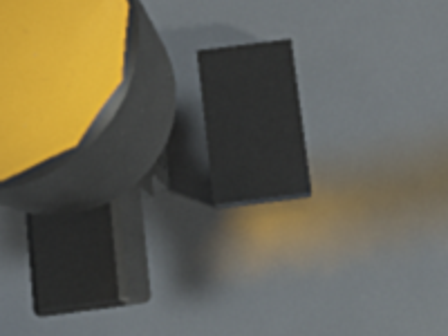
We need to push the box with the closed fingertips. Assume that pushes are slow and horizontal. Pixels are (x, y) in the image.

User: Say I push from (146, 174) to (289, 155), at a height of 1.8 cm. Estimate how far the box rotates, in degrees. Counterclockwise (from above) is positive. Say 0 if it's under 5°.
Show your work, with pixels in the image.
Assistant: In the image, it goes mostly right.
The center of mass is at (254, 124).
The push's line passes below the center of mass.
Pushing right, below the center of mass, turns it counterclockwise.
Answer: 44
